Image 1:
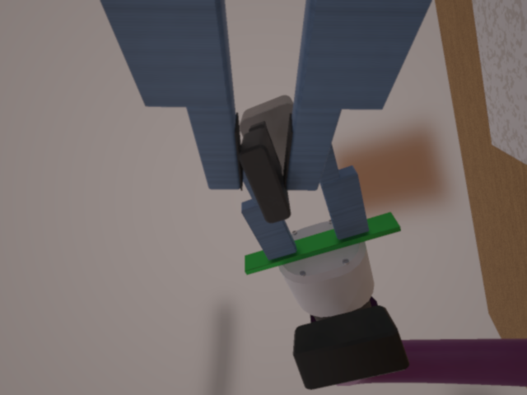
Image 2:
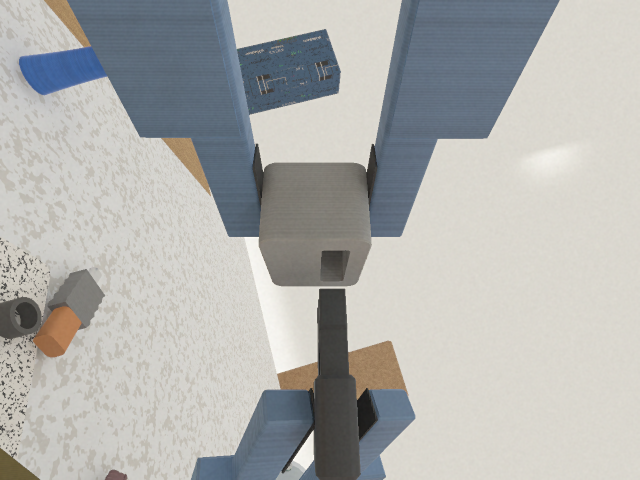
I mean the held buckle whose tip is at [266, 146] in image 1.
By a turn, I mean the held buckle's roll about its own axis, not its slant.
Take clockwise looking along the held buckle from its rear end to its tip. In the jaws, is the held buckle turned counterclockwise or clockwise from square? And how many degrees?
21° counterclockwise
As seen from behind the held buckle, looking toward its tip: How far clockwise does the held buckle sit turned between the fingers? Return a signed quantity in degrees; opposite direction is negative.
-21
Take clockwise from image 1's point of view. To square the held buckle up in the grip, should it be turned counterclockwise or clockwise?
Clockwise
